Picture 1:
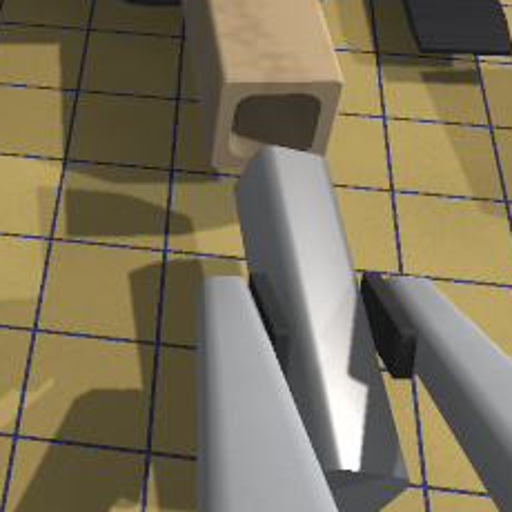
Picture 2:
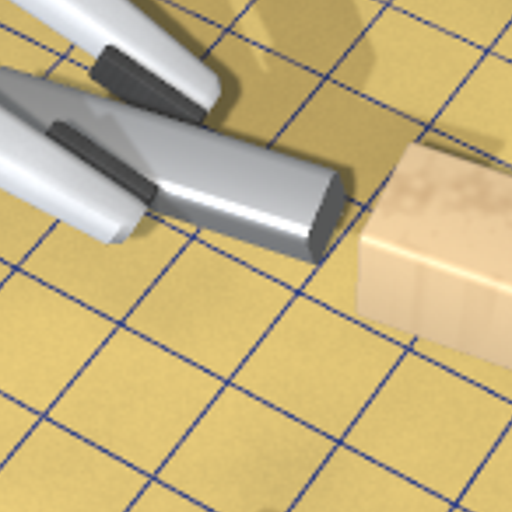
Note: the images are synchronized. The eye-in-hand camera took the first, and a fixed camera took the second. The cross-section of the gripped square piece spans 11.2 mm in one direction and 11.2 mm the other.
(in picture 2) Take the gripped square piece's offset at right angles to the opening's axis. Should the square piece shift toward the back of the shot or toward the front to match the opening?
Toward the front
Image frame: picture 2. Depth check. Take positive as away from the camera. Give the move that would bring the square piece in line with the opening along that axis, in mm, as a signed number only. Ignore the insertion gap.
-2.1
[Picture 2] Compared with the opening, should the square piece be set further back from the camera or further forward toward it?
Further forward
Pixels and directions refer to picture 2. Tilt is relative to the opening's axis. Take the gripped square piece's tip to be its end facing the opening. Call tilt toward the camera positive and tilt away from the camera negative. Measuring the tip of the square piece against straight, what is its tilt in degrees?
+2°
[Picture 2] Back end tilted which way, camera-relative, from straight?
Away from the camera.
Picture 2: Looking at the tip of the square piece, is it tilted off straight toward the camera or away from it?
Toward
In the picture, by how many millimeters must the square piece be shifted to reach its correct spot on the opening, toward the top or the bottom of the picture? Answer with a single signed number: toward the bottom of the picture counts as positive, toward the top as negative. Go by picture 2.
-1.2 mm
